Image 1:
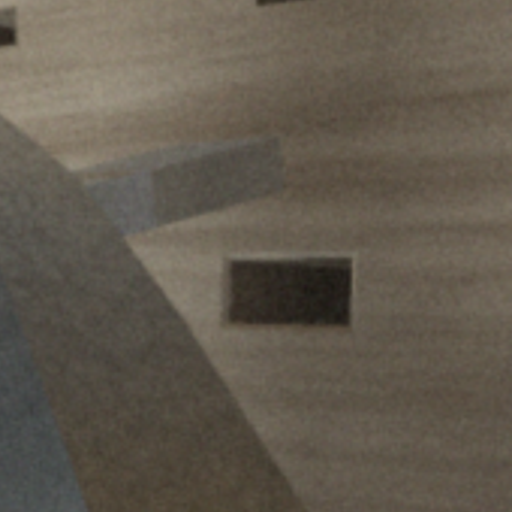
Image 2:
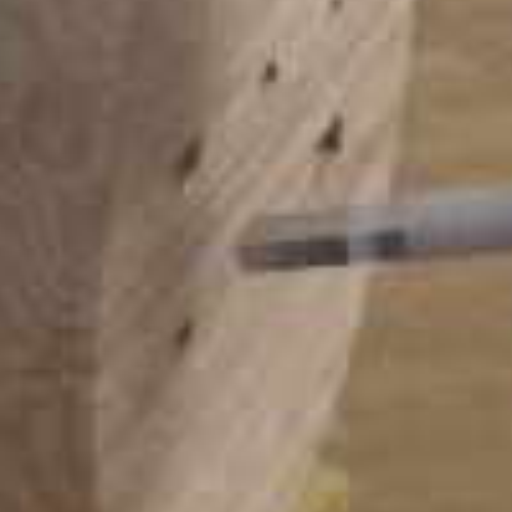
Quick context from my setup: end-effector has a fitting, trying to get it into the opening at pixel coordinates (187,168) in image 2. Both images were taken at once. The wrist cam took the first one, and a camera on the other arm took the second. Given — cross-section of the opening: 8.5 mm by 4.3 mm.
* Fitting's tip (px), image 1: (234, 165)
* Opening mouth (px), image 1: (285, 291)
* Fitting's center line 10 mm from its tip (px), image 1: (124, 194)
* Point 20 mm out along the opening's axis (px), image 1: (101, 279)
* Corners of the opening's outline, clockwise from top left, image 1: (228, 258), (349, 257), (347, 326), (225, 322)
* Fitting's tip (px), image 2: (245, 245)
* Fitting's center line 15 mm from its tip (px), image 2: (383, 231)
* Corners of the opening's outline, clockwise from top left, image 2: (202, 134), (201, 170), (172, 203), (173, 165)
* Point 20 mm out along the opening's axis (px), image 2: (369, 203)
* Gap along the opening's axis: 6.8 mm
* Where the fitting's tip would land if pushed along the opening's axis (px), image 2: (185, 233)
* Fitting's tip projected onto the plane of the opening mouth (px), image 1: (291, 175)
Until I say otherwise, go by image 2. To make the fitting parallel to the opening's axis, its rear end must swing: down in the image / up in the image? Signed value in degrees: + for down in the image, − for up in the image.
16
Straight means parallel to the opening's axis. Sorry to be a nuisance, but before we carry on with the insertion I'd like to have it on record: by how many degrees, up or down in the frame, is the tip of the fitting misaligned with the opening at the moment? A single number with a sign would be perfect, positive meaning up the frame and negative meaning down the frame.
-16°
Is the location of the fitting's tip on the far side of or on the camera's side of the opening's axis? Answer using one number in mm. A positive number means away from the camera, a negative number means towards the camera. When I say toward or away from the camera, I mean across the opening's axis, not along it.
3.5
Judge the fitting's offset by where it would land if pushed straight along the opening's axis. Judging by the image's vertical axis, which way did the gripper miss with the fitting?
Down
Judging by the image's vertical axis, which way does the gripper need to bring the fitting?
Up
